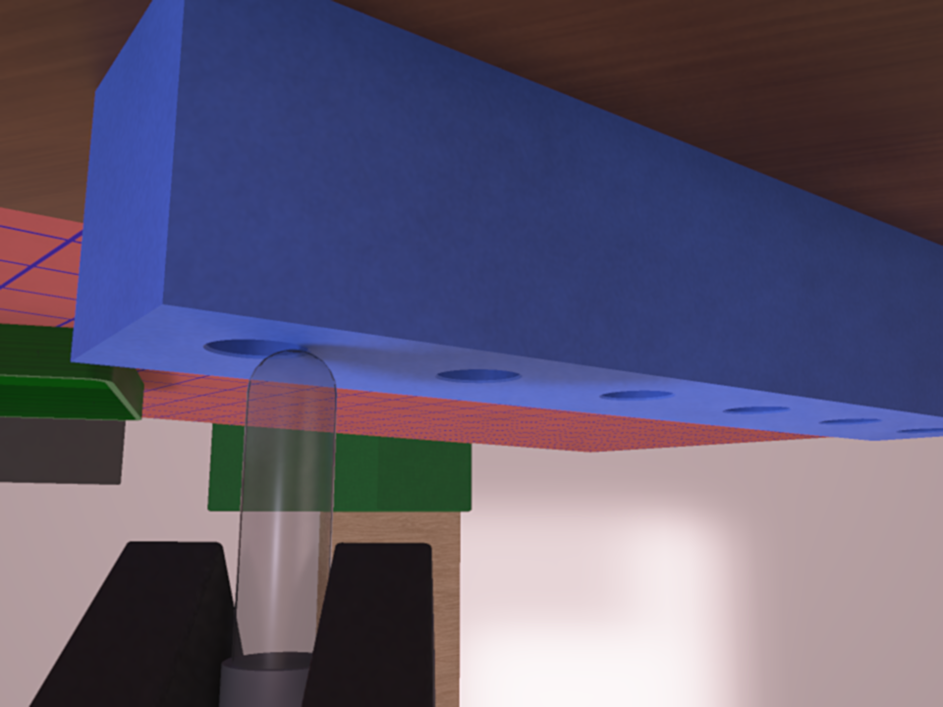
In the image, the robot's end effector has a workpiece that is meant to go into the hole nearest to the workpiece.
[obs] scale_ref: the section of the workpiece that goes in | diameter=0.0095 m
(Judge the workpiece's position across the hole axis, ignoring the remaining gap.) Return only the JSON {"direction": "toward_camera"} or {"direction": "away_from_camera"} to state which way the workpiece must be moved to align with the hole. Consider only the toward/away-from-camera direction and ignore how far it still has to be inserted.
{"direction": "away_from_camera"}
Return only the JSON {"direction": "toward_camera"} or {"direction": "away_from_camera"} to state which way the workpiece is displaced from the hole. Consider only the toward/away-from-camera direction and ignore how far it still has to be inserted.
{"direction": "toward_camera"}
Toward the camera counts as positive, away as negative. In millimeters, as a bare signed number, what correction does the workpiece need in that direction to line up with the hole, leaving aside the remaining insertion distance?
-1.2
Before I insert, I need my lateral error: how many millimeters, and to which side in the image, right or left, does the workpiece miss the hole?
3.9 mm, right
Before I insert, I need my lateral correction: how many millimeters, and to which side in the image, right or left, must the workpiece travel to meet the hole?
3.9 mm, left
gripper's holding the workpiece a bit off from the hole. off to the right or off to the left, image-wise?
to the right
